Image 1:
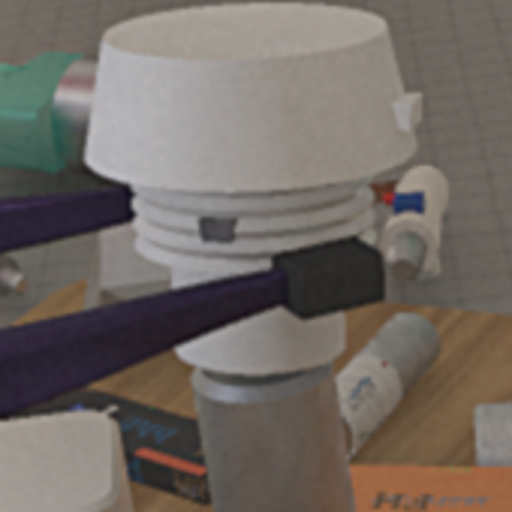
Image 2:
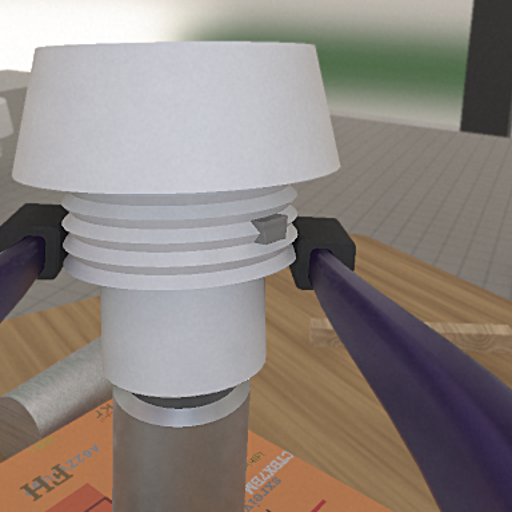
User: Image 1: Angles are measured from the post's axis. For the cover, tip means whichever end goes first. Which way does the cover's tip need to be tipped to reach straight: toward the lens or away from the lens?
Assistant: Away from the lens, by 6.0°.
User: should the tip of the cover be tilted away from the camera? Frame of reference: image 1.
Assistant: yes
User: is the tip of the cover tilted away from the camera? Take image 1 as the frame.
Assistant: no
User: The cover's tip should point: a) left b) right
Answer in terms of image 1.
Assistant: b
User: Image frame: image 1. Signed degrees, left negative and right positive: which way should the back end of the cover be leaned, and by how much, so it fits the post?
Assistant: -6.1°
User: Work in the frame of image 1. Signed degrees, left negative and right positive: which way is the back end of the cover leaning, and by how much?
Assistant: +6.1°
